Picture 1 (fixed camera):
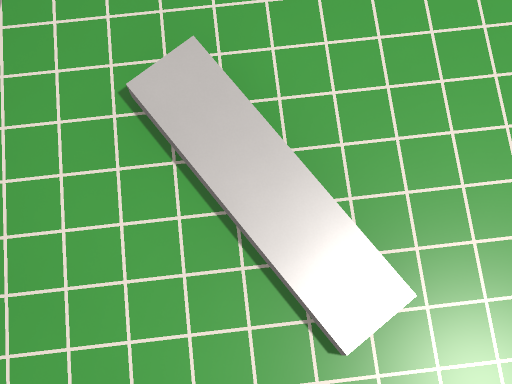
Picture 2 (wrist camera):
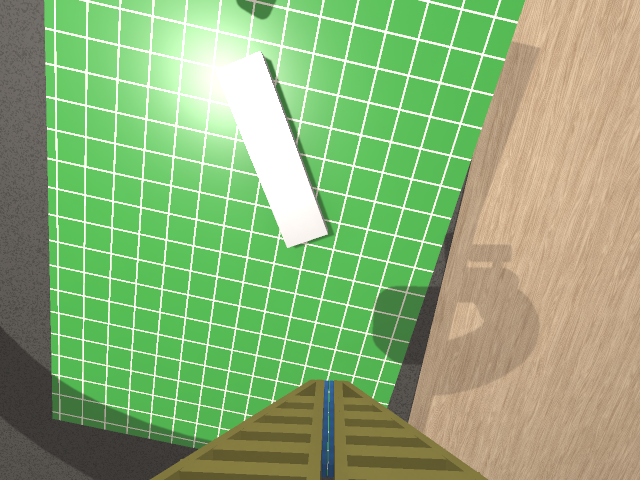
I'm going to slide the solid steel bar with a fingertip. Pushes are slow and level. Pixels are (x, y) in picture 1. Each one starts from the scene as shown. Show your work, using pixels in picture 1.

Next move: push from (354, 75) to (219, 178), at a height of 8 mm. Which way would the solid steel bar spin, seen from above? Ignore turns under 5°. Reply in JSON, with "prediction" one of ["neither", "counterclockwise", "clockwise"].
Center of mass: (265, 189)
Looking along the push, its line passes 16 mm right of the center of mass.
Pushing on the right turns it counterclockwise.
Answer: {"prediction": "counterclockwise"}

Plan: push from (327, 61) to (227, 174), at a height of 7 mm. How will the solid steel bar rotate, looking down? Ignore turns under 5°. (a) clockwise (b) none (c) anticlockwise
Center of mass: (265, 189)
Looking along the push, its line passes 17 mm right of the center of mass.
Pushing on the right turns it counterclockwise.
Answer: c

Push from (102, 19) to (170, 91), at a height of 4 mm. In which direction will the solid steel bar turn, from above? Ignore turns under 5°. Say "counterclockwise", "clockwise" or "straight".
Center of mass: (265, 189)
The line of the push goes through the center of mass.
That leaves almost no lever to turn it.
Answer: straight

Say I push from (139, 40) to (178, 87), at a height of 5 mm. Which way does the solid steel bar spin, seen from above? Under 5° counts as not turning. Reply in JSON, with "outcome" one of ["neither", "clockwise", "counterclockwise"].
Center of mass: (265, 189)
The line of the push goes through the center of mass.
That leaves almost no lever to turn it.
Answer: {"outcome": "neither"}

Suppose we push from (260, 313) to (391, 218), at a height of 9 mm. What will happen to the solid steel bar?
Center of mass: (265, 189)
Looking along the push, its line passes 42 mm right of the center of mass.
Pushing on the right turns it counterclockwise.
Answer: It slides, and turns counterclockwise by about 40° (seen from above).

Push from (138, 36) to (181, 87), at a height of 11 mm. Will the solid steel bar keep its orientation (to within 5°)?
Center of mass: (265, 189)
Looking along the push, its line passes 1 mm left of the center of mass.
That leaves almost no lever to turn it.
Answer: Yes

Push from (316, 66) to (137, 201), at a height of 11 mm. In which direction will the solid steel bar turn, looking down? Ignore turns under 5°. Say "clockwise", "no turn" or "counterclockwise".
Center of mass: (265, 189)
Looking along the push, its line passes 29 mm right of the center of mass.
Pushing on the right turns it counterclockwise.
Answer: counterclockwise
